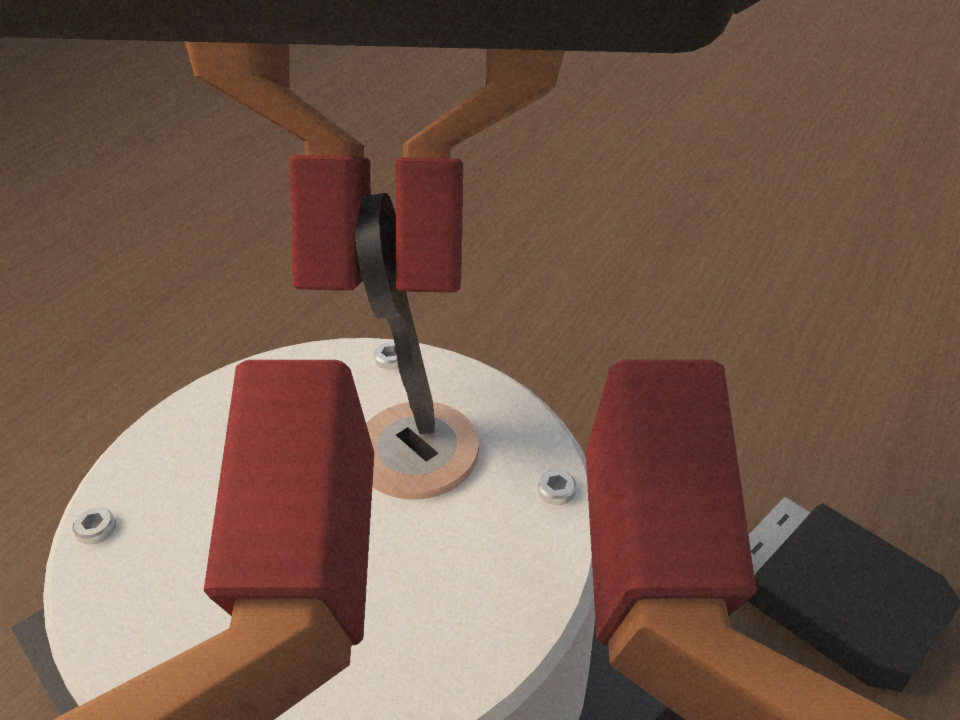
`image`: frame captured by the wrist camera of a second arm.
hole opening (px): (416, 444)
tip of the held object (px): (427, 428)
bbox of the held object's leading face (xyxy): [419, 423, 435, 434]
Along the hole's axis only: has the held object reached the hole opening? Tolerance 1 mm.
yes
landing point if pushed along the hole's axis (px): (427, 430)
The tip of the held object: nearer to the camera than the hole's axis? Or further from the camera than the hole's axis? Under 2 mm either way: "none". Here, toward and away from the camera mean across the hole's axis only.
further
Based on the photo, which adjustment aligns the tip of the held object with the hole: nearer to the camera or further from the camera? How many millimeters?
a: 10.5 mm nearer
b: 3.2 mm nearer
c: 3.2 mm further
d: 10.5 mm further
b
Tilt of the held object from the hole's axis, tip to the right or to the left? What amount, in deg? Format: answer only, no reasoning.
right, 7.3°
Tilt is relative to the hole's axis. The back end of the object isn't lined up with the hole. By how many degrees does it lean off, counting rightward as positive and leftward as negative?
-7.3°
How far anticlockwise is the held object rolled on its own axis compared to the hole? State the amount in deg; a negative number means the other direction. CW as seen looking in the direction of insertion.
-42.1
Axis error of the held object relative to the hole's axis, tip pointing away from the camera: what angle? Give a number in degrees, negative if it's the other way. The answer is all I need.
-5.7
